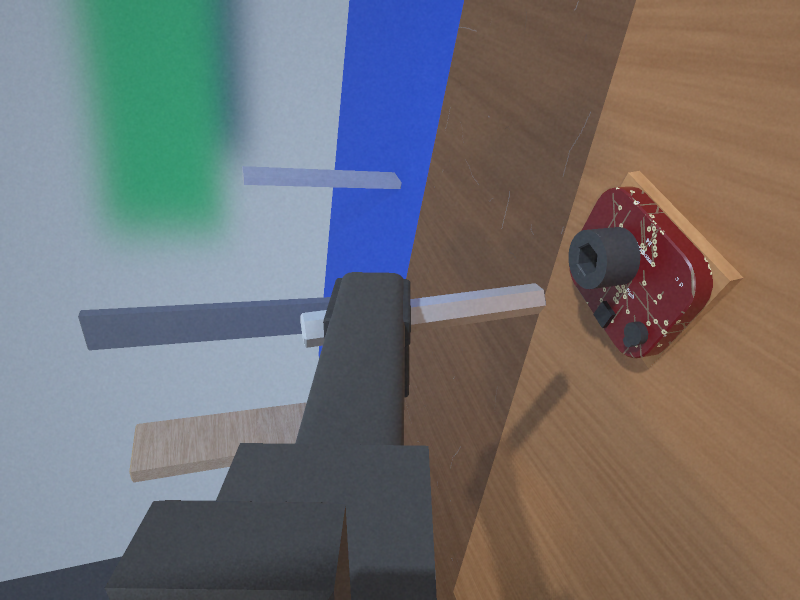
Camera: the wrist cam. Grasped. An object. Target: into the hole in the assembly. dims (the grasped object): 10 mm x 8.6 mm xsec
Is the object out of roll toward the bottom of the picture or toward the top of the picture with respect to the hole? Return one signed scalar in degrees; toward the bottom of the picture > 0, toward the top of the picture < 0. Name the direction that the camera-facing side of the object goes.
-22
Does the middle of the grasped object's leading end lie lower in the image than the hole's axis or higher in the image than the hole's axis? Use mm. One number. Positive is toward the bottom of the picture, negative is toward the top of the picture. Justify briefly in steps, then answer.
Leading end at (539, 298), hole at (586, 259)
Gap along the axis ≈ 19.5 mm
Pushed straight in, it lands at (589, 291)
Its miss has a component of 31.8 px toward the bottom of the picture
Scale that way ≈ 2.96 px/mm
Offset = 31.8 / 2.96 = 10.7 mm
So: +10.7
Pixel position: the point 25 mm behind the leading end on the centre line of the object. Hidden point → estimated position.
(468, 307)
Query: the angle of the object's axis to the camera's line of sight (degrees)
59
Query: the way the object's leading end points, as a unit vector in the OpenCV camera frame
[0.95, -0.12, 0.27]
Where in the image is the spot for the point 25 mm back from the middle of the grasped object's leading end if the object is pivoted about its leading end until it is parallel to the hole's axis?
(469, 307)
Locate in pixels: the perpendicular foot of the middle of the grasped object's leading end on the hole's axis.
(535, 265)
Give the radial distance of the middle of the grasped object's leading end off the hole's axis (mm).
10.8
